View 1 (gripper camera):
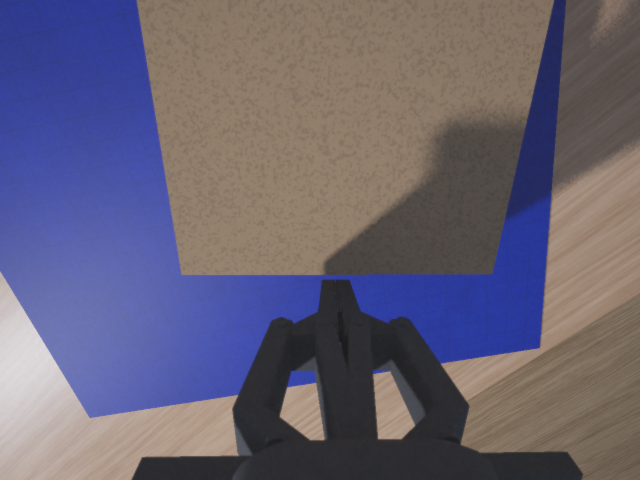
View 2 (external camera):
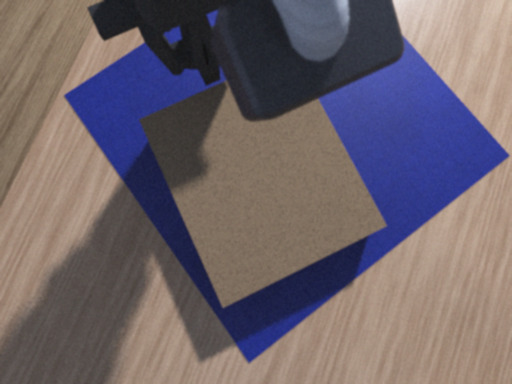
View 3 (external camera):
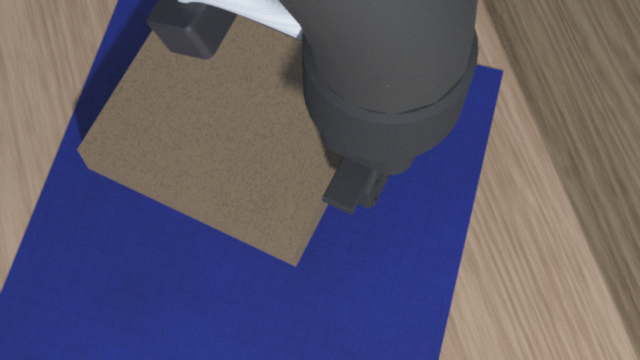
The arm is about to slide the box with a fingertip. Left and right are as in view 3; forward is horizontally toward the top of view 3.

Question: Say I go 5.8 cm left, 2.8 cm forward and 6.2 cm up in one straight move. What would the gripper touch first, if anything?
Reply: The box
